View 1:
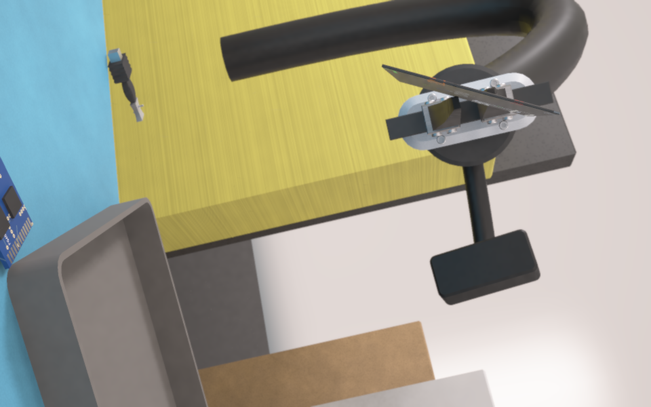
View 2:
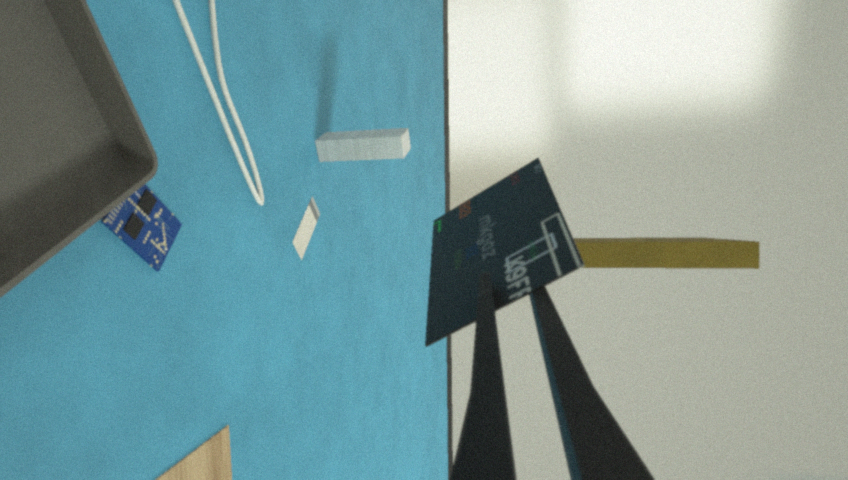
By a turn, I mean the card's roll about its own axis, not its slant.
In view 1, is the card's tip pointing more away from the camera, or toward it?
Toward
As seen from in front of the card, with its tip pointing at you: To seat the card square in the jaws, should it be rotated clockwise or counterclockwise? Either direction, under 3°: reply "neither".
Counterclockwise
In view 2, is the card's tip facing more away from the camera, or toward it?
Away
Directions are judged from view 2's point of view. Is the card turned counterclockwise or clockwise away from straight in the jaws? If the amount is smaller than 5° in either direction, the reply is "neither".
Counterclockwise
